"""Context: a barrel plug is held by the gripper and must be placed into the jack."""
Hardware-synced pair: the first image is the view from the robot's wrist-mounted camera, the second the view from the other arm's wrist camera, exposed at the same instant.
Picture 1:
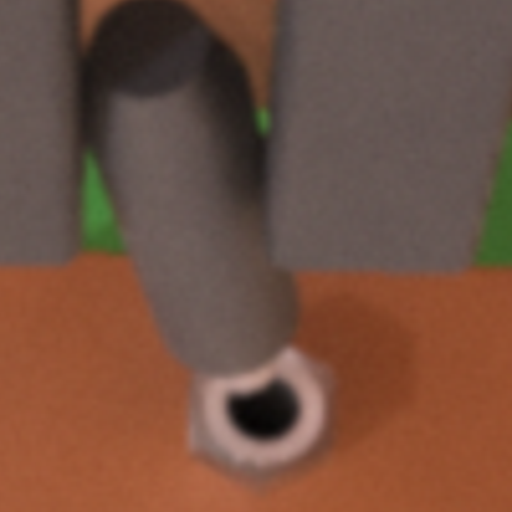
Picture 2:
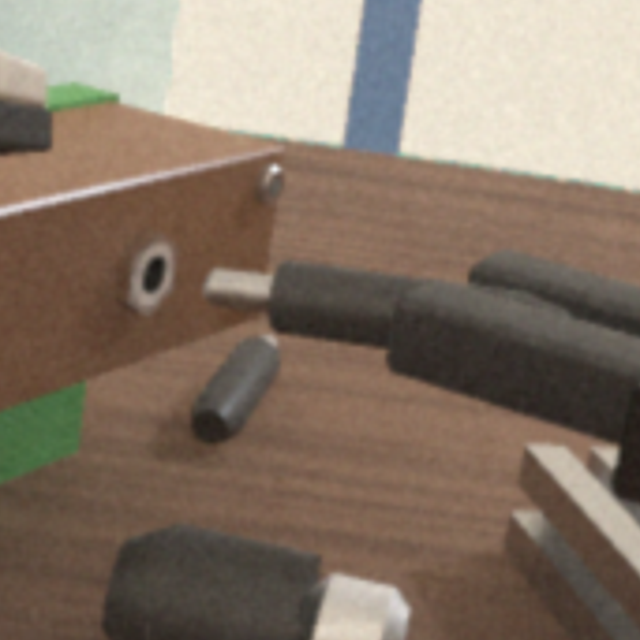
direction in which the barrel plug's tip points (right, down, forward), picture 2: [-0.87, -0.15, 0.47]
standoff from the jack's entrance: 8.3 mm

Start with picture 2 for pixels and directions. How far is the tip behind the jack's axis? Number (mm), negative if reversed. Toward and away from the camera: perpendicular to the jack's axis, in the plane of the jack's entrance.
+2.0

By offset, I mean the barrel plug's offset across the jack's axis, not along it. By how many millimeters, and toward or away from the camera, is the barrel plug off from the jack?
2.0 mm away from the camera.
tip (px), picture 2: [209, 286]
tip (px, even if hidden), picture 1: [243, 361]
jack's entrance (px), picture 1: [263, 407]
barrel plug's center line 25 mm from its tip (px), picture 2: [375, 310]
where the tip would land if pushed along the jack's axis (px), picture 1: [236, 407]

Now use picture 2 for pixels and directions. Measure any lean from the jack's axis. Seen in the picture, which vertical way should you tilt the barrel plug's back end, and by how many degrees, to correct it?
Down, 9°

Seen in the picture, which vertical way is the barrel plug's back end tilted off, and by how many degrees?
Up, 9°
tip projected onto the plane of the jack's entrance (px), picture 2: [162, 271]
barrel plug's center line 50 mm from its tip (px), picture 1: [153, 63]
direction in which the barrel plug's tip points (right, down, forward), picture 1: [0.13, 0.43, 0.89]

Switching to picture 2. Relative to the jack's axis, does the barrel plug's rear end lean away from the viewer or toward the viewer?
away
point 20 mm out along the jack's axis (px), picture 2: [270, 312]
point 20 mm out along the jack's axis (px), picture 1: [284, 289]
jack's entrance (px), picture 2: [153, 274]
